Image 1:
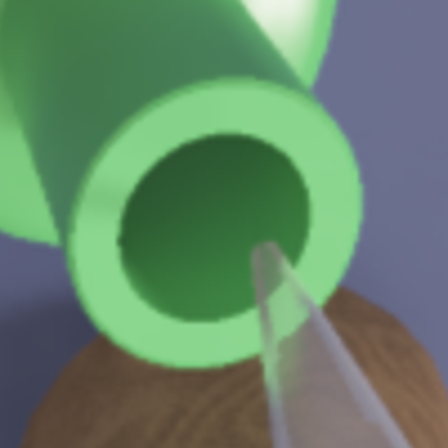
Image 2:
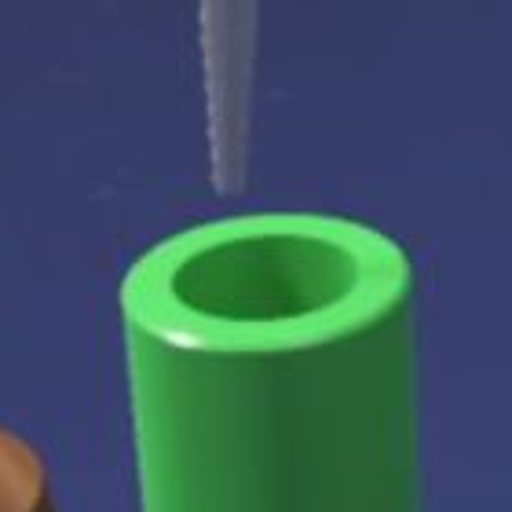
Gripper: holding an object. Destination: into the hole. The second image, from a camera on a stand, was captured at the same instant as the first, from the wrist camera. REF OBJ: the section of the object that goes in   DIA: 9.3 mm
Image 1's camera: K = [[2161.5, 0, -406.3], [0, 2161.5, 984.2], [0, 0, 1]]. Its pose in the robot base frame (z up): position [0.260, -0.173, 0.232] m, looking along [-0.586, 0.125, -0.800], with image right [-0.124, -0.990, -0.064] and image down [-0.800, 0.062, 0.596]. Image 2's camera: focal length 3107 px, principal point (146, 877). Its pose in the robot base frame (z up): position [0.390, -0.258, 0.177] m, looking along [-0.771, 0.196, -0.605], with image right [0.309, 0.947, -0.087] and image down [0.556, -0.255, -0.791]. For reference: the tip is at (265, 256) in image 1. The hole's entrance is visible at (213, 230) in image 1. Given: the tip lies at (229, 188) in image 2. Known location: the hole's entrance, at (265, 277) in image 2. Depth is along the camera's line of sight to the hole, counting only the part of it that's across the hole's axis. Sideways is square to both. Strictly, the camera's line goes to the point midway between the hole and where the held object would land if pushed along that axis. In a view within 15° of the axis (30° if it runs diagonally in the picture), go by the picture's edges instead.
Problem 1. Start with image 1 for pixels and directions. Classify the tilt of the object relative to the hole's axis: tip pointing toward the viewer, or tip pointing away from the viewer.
Away
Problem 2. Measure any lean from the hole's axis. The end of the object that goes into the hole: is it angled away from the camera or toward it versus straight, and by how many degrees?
Away from the camera, 2°
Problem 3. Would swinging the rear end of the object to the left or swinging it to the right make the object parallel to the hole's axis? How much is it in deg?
3° right
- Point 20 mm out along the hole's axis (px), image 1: (269, 336)
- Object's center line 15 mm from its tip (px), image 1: (295, 338)
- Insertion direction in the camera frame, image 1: [0.06, -0.60, 0.80]
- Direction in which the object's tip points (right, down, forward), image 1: [0.13, -0.59, 0.80]
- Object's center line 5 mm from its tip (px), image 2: (229, 115)
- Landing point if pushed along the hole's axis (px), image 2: (237, 285)
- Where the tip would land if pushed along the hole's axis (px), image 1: (246, 222)
